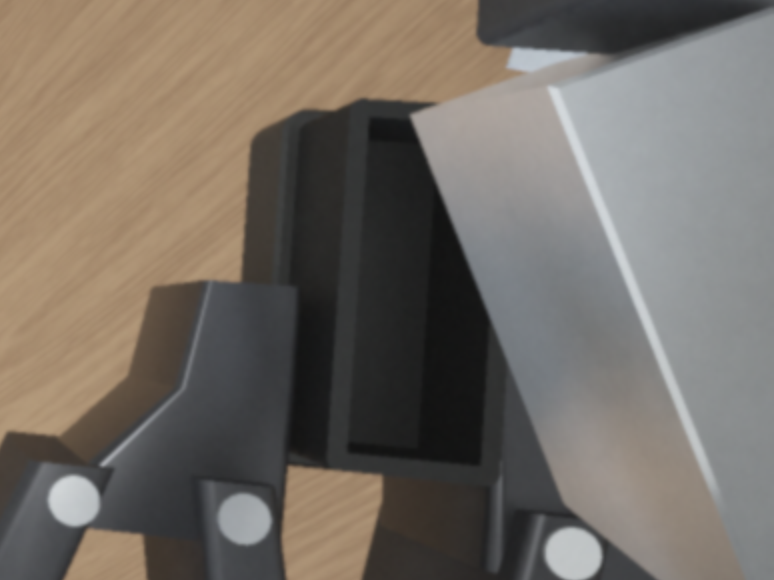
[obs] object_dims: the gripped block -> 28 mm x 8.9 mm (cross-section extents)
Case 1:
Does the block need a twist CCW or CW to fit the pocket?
It needs a 25° twist CW.

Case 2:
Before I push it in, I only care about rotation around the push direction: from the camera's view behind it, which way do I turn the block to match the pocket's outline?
Clockwise

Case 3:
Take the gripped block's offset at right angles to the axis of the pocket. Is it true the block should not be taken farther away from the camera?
No

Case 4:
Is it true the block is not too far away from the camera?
Yes

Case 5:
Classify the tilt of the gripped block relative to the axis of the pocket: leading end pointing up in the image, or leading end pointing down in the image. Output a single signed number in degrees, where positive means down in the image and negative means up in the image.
-7

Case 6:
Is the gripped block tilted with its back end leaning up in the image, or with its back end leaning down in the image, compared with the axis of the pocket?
down

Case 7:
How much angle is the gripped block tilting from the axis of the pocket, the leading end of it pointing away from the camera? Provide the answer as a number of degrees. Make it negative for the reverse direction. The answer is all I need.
13

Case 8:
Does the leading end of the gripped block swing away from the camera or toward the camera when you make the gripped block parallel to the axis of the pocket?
toward

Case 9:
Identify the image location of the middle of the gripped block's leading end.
(559, 285)

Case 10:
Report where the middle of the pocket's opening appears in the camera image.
(424, 289)

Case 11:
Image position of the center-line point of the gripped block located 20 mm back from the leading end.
(713, 329)

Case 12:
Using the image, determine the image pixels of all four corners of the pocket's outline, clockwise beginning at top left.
(369, 116), (501, 124), (481, 466), (346, 453)

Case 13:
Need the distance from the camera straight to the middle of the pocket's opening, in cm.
10.8 cm

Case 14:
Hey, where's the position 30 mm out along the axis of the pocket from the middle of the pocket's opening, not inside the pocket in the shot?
(665, 281)

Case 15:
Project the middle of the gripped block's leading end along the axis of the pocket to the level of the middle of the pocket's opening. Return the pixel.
(394, 290)
